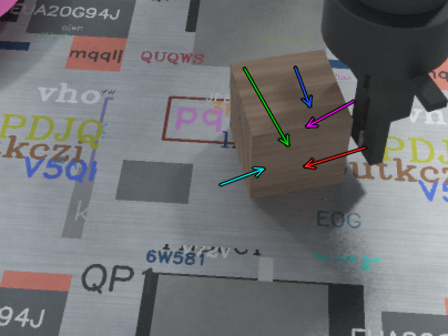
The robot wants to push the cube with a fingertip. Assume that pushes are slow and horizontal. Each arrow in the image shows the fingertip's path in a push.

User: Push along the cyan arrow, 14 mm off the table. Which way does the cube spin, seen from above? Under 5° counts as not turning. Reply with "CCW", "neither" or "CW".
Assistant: CCW
